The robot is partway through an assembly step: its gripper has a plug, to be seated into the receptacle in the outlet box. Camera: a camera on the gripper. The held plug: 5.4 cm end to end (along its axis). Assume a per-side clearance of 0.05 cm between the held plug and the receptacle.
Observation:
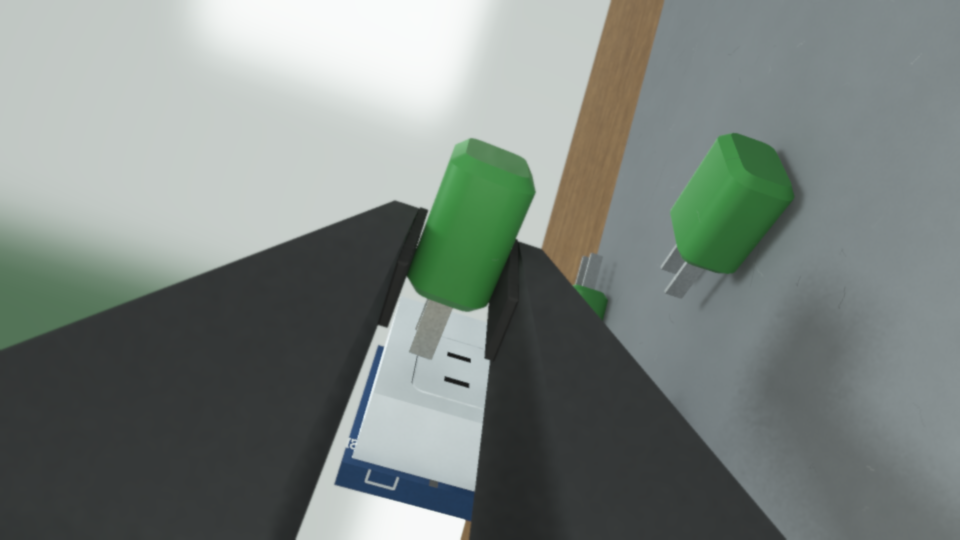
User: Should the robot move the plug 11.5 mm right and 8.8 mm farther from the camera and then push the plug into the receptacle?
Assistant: No. Tilt the plug's back end 2.2° left and 2.7° closer to the camera, pivoting on its leading end. Then make that move, and guide it straight in.

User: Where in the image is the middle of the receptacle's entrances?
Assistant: (458, 369)

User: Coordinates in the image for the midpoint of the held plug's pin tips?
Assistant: (422, 344)

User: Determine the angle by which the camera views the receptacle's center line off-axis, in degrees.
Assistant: 57.6°

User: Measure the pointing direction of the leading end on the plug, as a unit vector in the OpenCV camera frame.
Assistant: [-0.36, 0.87, 0.34]

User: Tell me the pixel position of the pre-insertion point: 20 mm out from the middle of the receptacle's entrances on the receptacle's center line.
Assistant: (480, 310)

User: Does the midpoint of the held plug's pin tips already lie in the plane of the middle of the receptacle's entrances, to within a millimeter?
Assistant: no

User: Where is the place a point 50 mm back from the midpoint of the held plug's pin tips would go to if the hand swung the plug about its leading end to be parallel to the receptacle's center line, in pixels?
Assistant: (483, 171)

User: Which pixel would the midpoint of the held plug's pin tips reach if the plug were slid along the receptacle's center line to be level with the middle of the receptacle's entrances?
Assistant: (413, 371)
